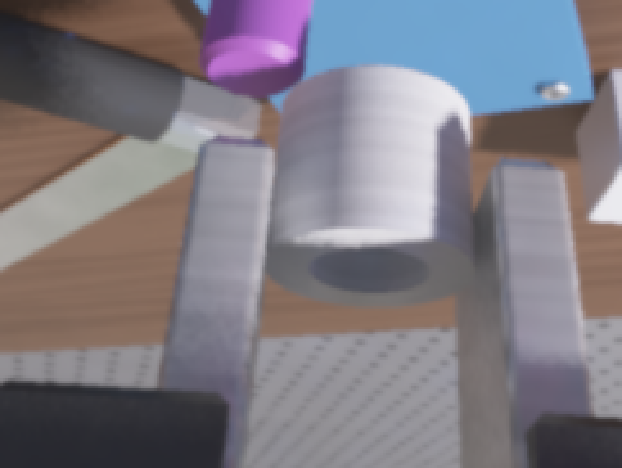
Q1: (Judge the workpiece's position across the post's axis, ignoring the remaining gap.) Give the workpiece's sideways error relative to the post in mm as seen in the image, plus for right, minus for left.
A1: +13.2 mm

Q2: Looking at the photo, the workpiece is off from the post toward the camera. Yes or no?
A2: No

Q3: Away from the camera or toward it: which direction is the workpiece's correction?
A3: Toward the camera.
